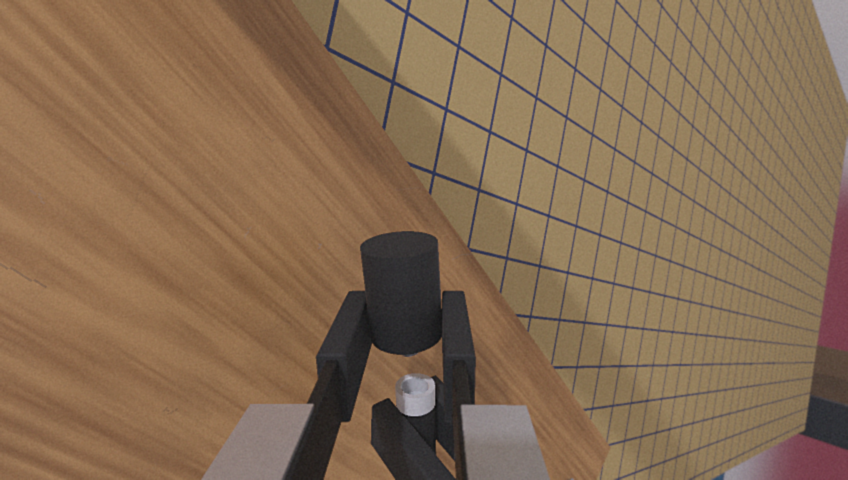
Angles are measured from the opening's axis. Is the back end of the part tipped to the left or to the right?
left
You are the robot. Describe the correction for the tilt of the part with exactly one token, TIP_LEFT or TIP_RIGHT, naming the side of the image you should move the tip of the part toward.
TIP_LEFT
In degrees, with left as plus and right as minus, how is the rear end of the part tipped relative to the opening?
+2°
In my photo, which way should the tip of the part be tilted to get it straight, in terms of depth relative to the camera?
Toward the camera
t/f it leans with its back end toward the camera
true
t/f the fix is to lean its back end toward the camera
false
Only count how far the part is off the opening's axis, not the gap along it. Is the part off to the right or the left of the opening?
It's off to the left.
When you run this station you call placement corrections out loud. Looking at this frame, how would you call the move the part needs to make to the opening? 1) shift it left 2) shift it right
2
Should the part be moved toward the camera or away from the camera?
away from the camera
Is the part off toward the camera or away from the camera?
toward the camera
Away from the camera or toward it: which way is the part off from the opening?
toward
